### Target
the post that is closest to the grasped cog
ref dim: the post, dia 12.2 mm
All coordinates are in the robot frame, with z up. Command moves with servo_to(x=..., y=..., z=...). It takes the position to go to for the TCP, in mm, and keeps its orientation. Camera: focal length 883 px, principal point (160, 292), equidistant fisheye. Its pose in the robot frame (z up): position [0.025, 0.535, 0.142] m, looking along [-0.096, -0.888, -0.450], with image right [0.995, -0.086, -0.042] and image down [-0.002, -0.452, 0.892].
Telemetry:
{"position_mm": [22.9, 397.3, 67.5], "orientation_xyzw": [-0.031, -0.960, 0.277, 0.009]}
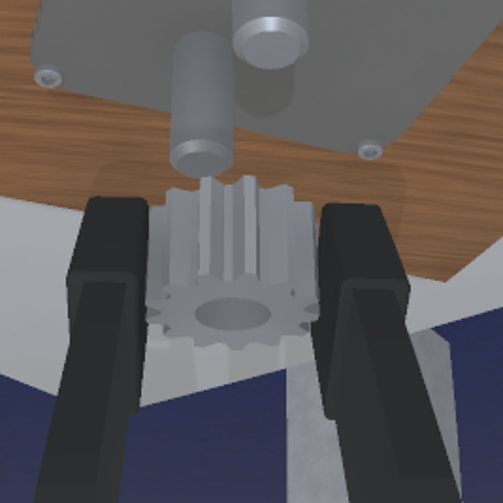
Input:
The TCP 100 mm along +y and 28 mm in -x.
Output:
servo_to(x=-5.1, y=497.3, z=67.5)
